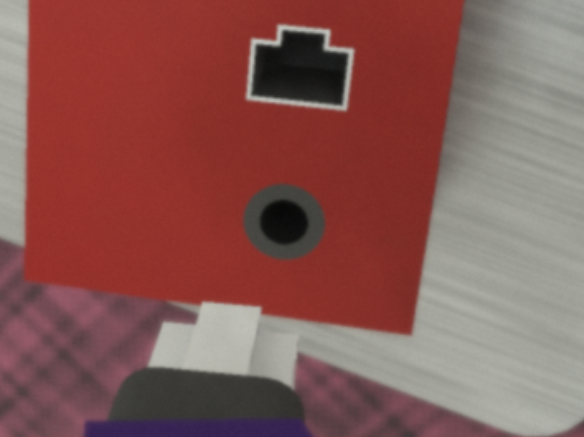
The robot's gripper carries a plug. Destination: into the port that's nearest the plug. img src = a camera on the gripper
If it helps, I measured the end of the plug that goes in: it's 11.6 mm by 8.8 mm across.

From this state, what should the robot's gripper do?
Tilt the plug's tail end 3 degrees left and 3 degrees away from the camera, pivoting on its tip. Shift the plug 5 mm left and 2 mm away from the camera. Then guide it straight in.
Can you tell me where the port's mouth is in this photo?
[299, 74]
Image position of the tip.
[228, 361]
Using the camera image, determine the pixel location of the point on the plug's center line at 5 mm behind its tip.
[222, 386]
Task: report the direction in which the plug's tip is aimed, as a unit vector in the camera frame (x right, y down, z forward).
[0.22, -0.43, 0.88]
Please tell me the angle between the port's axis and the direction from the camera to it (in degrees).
19
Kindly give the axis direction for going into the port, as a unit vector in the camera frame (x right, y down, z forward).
[0.28, -0.46, 0.84]
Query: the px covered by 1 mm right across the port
7.6
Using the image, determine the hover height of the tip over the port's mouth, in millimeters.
82
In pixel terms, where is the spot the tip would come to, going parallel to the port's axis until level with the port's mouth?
[336, 75]
